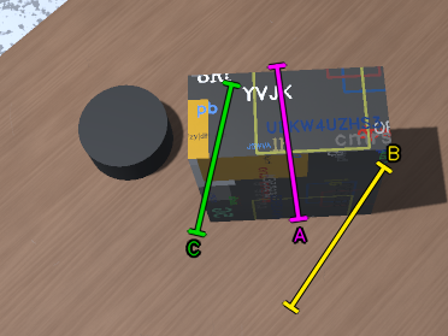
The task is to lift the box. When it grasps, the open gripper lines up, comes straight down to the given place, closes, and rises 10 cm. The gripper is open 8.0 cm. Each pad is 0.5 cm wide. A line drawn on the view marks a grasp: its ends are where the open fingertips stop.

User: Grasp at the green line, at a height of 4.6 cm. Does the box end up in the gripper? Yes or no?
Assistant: Yes
